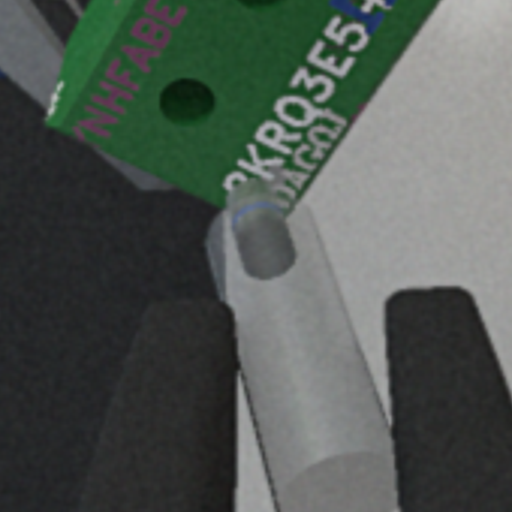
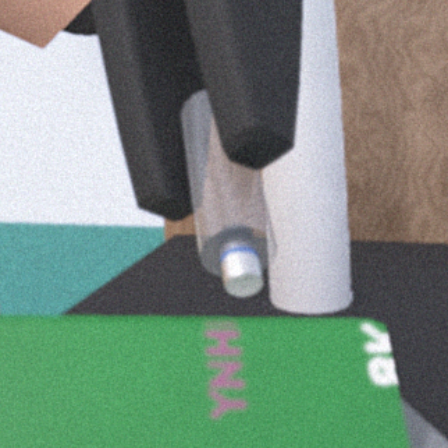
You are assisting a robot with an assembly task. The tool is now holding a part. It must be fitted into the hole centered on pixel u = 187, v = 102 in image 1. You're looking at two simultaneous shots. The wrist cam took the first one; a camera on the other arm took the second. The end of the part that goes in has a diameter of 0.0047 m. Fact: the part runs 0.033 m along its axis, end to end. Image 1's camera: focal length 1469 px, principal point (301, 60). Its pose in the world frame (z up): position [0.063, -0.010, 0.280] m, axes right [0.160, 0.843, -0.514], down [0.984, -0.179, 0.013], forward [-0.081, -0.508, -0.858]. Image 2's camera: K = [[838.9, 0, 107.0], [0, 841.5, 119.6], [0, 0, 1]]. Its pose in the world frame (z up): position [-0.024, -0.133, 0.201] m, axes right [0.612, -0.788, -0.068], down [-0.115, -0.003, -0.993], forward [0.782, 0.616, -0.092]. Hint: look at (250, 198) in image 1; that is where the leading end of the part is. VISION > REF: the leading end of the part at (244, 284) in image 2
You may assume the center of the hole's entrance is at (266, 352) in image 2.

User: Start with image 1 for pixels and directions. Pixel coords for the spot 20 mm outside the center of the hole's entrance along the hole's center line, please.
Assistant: (173, 226)
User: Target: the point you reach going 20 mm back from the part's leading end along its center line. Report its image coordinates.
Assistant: (301, 363)
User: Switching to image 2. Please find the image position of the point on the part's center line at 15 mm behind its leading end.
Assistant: (228, 197)
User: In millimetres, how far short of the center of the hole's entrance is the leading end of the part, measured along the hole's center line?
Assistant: 11.1 mm
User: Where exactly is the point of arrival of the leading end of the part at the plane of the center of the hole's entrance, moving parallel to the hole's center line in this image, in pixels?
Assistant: (253, 374)
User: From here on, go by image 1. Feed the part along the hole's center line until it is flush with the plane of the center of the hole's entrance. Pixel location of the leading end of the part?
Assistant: (252, 132)
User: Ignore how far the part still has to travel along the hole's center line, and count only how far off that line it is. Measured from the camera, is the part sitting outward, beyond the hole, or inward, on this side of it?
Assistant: Outward
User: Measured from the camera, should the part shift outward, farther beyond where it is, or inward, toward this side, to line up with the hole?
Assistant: Inward
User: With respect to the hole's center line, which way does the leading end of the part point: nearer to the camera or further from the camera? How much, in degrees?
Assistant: Nearer, 6°
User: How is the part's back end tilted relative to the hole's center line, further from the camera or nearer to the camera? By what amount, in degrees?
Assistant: Further, 6°
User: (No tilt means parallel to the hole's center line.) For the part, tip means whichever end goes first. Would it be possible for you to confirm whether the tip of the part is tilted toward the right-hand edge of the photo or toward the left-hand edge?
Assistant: It is tilted toward the left-hand edge.
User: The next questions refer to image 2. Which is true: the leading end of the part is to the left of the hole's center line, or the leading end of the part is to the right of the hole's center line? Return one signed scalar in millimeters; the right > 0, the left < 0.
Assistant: -1.7
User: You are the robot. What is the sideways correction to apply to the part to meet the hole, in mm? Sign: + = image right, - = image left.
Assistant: +1.7 mm
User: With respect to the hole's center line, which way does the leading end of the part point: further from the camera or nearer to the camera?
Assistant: Nearer
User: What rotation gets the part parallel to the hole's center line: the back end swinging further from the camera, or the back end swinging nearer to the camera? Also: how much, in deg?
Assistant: Nearer, 14°
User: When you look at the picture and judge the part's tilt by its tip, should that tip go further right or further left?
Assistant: The tip should go further left.
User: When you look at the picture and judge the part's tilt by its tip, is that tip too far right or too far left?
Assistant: The tip is too far right.
